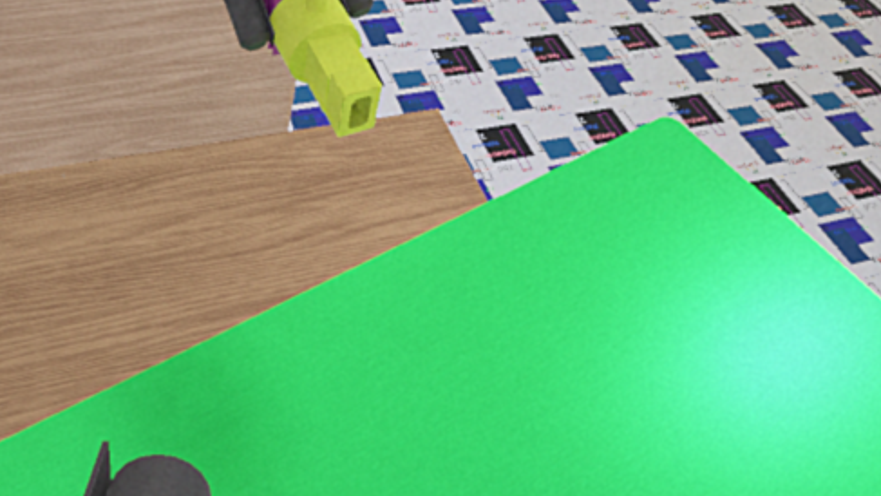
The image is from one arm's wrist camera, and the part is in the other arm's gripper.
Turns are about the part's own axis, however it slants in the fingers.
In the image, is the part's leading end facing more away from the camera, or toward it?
toward
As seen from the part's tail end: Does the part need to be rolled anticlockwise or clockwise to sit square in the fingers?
clockwise
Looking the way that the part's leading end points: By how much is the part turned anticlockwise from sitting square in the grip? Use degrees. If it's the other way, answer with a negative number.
7
